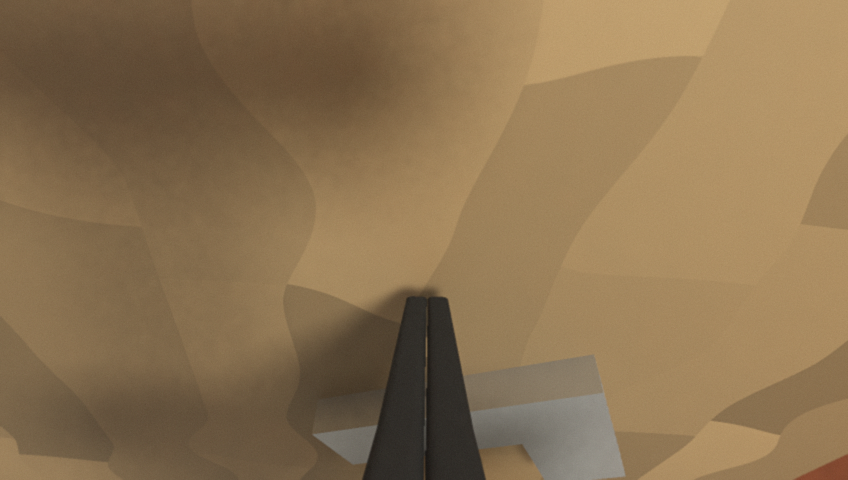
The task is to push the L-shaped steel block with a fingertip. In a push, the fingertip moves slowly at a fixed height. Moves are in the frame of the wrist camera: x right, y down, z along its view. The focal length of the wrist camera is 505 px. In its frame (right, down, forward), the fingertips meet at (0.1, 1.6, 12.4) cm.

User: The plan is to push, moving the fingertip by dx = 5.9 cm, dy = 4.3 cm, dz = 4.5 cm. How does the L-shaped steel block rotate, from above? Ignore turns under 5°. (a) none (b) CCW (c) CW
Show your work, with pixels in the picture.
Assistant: The push goes from (427, 306) to (602, 416).
In the picture, it goes mostly right.
The center of mass is at (498, 425).
The push's line passes above the center of mass.
Pushing right, above the center of mass, turns it clockwise.
Answer: c
